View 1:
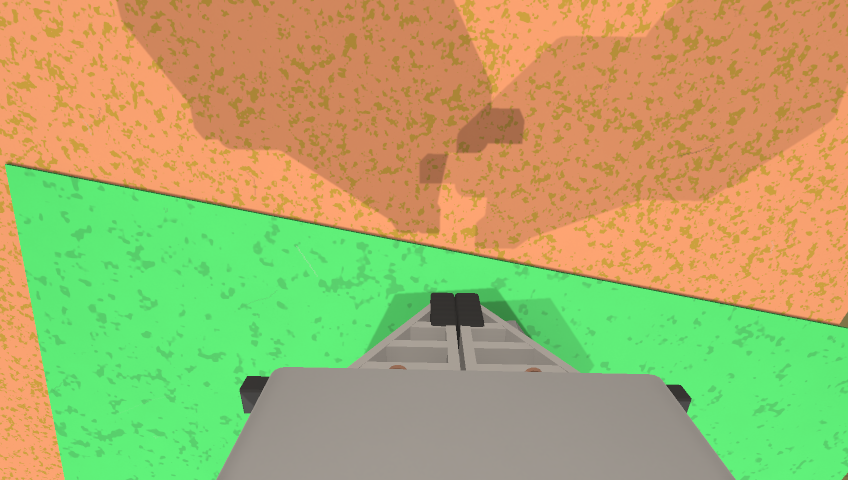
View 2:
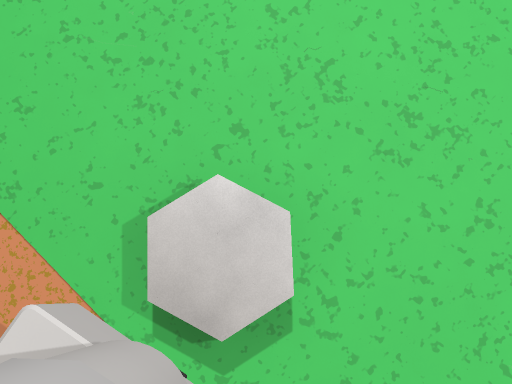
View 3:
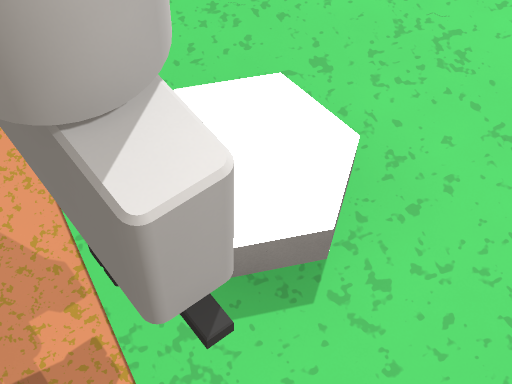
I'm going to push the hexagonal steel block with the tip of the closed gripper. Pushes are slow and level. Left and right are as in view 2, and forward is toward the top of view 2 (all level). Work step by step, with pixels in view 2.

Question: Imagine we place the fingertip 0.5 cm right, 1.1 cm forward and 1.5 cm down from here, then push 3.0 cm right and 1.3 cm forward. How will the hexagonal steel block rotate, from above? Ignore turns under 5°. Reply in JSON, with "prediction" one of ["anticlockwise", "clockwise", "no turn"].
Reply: Center of mass: [221, 257]
Path: [181, 351] to [237, 326]
Looking along the push, its line passes 3.8 cm right of the center of mass.
Pushing on the right turns it counterclockwise.
Answer: {"prediction": "anticlockwise"}
